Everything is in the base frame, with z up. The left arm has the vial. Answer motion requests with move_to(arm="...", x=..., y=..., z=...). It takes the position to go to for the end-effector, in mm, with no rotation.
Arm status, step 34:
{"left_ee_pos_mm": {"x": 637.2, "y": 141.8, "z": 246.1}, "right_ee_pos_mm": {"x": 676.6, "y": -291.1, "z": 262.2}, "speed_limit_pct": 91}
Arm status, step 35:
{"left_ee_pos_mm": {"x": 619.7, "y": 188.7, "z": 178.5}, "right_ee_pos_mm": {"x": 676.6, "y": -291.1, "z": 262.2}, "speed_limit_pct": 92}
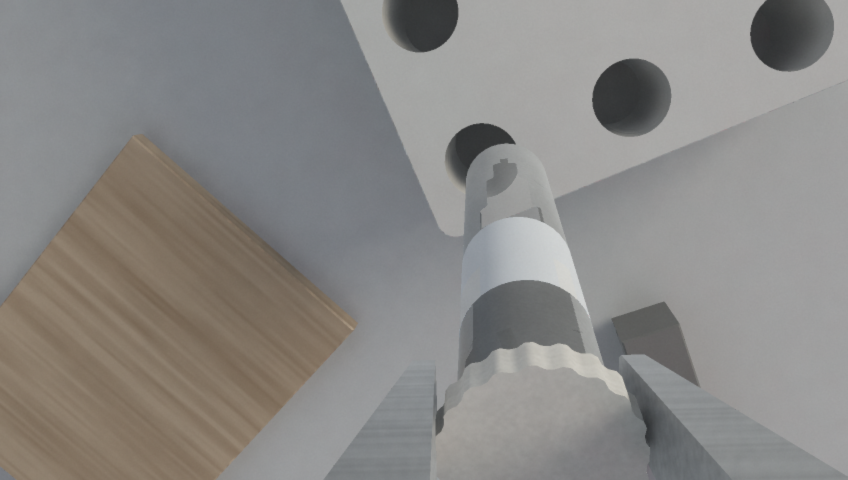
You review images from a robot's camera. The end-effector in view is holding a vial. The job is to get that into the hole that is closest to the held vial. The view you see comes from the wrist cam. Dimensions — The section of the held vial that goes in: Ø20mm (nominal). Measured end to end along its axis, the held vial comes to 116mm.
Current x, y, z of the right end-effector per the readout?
{"x": 676.6, "y": -291.1, "z": 262.2}
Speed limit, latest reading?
92%
